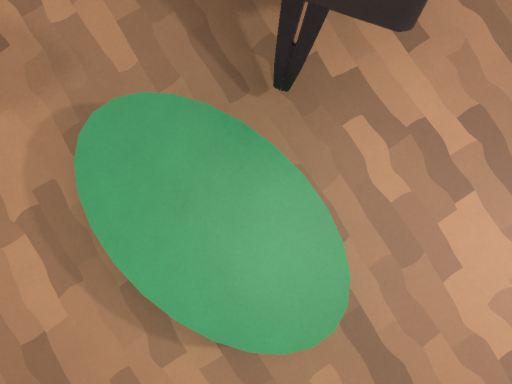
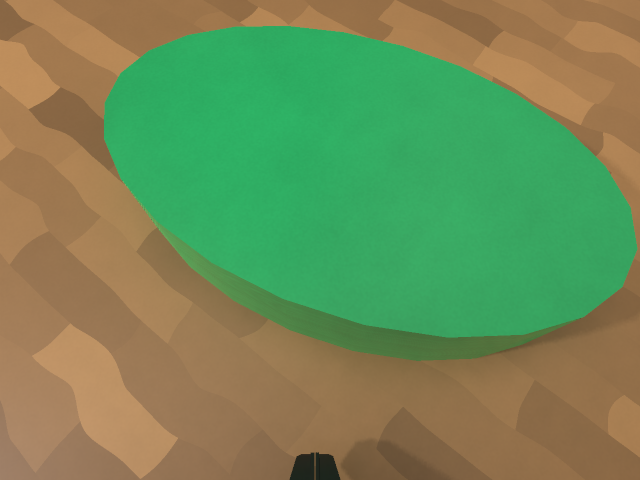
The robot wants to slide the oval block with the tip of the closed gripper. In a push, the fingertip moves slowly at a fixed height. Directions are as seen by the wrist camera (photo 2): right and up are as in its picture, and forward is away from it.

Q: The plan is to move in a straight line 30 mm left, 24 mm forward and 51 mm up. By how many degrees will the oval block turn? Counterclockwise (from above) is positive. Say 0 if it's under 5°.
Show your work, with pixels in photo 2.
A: The push goes from (314, 462) to (211, 242).
In photo 2, it goes mostly up.
The center of mass is at (348, 183). Projected to the push's height, it's at (347, 189).
The push's line passes left of the center of mass.
Pushing up, left of the center of mass, turns it clockwise.
Answer: -11
